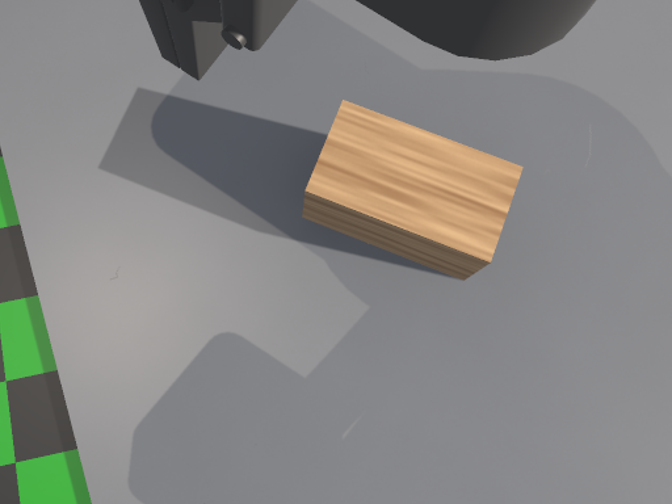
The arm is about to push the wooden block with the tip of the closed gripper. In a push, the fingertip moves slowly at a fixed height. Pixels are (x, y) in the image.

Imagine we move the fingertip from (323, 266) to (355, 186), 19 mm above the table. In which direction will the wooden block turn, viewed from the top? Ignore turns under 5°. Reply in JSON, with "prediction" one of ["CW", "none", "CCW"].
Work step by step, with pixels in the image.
In the image, it goes mostly up.
The center of mass is at (405, 193). Projected to the push's height, it's at (408, 189).
The push's line passes left of the center of mass.
Pushing up, left of the center of mass, turns it clockwise.
Answer: {"prediction": "CW"}
